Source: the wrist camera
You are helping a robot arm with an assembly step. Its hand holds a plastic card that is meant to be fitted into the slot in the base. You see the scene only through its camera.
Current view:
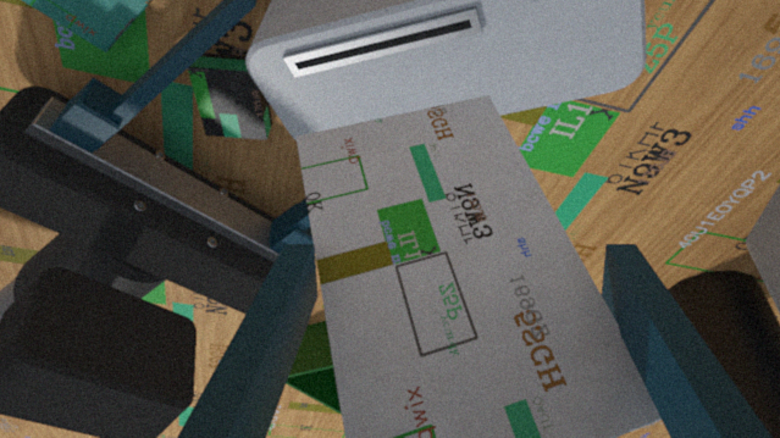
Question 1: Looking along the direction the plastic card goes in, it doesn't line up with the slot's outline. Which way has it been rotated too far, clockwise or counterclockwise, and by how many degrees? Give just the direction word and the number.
clockwise 16
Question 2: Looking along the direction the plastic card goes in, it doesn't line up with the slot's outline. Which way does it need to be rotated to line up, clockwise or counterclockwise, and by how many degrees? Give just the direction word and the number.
counterclockwise 16
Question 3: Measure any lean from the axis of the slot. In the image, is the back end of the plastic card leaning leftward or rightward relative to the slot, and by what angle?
Rightward, 18°
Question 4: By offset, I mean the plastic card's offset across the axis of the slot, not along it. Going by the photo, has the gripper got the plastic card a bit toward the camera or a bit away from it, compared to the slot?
A bit away from the camera, 4.5 mm.
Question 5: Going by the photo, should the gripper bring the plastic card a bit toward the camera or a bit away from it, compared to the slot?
A bit toward the camera, 4.5 mm.
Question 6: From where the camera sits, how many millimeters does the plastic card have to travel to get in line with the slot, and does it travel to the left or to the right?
6.7 mm, to the left
